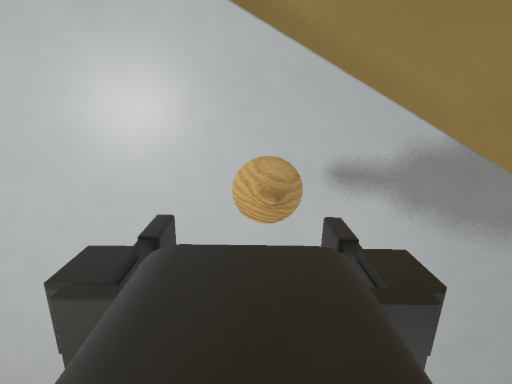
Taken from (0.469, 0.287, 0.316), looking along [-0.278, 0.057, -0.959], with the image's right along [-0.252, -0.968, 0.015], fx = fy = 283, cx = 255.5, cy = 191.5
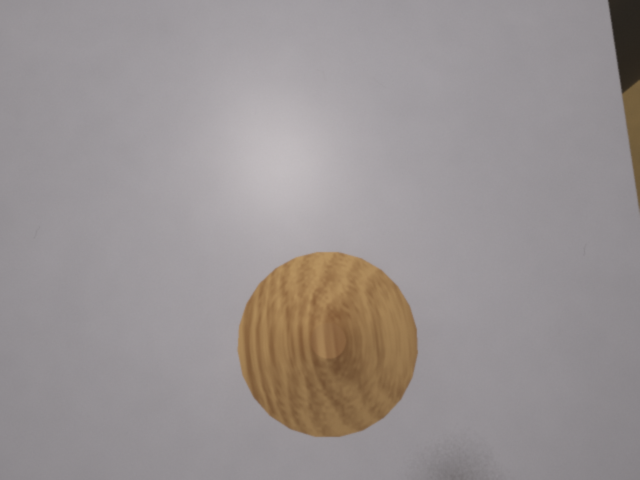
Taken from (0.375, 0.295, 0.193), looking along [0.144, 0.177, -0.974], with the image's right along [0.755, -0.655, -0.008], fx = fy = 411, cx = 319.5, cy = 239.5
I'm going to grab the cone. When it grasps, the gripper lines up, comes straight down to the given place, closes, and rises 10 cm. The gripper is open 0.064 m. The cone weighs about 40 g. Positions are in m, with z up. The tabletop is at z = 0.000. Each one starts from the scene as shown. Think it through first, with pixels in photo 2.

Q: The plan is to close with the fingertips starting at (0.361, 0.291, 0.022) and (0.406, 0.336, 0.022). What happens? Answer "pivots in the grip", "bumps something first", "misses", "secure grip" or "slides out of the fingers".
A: Open fingertips: (303, 368) and (313, 214)
Their height above the table: 0.022 m
Way in: a finger hits the cone at (323, 372).
Answer: bumps something first

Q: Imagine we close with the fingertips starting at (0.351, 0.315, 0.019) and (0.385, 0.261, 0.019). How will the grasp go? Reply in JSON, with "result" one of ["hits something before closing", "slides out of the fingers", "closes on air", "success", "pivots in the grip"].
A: Open fingertips: (248, 337) and (398, 385)
Their height above the table: 0.019 m
Way in: clear.
The fingers overlap it by 0.013 m from their tips.
They meet a corner or a slope.
That's too steep for friction to hold.
Answer: {"result": "slides out of the fingers"}
